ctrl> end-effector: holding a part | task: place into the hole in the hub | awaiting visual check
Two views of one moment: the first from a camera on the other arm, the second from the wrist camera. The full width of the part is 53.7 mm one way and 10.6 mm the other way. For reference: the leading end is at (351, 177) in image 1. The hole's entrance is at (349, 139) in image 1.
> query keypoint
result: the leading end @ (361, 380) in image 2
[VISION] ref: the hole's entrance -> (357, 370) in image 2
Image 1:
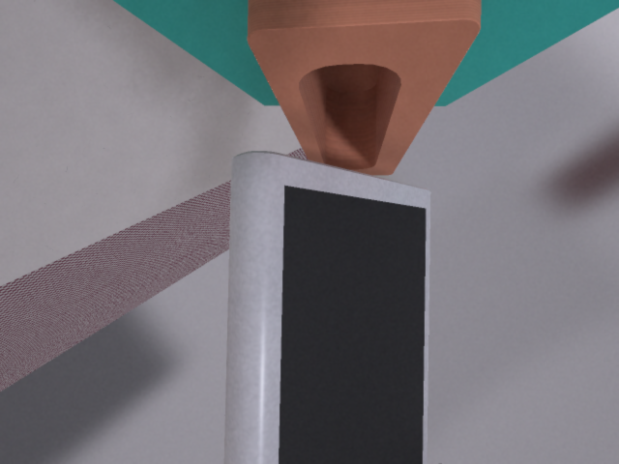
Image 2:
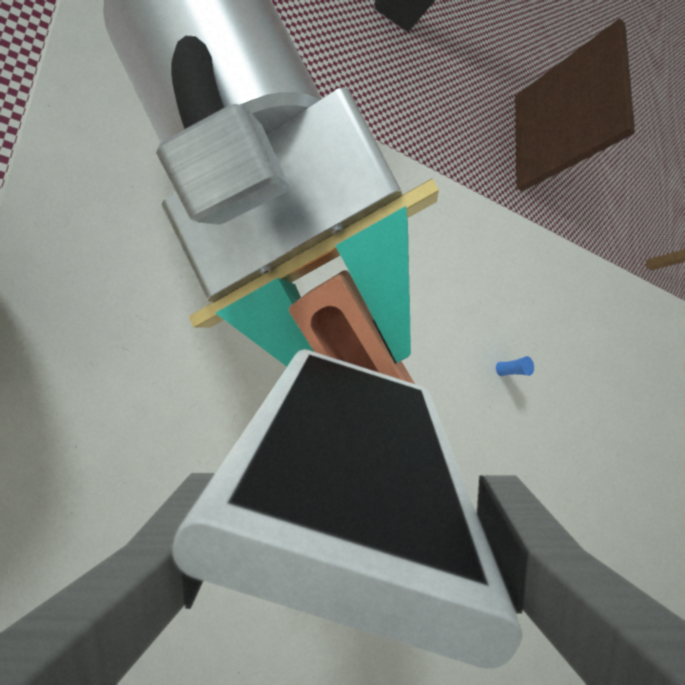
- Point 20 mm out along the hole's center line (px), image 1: (347, 236)
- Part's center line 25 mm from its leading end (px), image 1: (349, 296)
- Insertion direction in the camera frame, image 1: [0.02, -1.00, 0.02]
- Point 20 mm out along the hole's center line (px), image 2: (356, 387)
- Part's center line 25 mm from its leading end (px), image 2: (359, 405)
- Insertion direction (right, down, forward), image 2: [0.07, -0.23, 0.97]
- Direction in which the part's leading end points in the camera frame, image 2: [0.07, -0.23, 0.97]
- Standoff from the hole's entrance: 8 mm
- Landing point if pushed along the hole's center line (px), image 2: (361, 374)
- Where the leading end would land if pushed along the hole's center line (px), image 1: (351, 142)

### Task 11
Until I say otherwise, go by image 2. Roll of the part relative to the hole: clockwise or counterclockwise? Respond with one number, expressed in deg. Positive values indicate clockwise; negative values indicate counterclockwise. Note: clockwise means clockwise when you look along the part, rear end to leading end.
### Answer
-41

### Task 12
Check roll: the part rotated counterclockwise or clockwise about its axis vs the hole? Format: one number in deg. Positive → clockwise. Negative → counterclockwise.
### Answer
-41

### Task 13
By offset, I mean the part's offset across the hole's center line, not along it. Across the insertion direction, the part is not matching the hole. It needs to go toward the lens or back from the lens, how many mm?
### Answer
Toward the lens, 2 mm.

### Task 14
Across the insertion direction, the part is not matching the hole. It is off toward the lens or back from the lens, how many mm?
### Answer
Back from the lens, 2 mm.

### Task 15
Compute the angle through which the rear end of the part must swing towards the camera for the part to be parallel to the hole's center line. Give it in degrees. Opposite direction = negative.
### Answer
0

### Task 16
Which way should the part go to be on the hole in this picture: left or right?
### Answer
left

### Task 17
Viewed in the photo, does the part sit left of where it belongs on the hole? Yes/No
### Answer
No

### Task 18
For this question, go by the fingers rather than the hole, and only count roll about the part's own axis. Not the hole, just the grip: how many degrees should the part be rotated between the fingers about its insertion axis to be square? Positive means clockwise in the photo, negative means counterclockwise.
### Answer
-18°

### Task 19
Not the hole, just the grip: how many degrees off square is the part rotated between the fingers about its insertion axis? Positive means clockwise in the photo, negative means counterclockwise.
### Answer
18°

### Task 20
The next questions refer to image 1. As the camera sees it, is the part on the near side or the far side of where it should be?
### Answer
the far side
